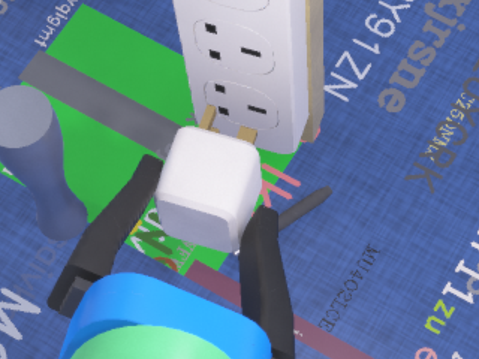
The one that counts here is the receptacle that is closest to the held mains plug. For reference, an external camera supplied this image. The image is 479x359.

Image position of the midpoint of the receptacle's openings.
(241, 105)

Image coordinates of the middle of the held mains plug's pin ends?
(233, 124)

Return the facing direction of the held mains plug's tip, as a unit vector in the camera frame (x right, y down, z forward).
[0.29, -0.87, 0.39]

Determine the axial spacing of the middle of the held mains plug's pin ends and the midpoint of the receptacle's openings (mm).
11 mm

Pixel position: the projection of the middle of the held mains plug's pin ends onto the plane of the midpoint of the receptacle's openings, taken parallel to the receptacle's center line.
(241, 105)

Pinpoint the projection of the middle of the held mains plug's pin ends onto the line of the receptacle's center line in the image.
(234, 125)
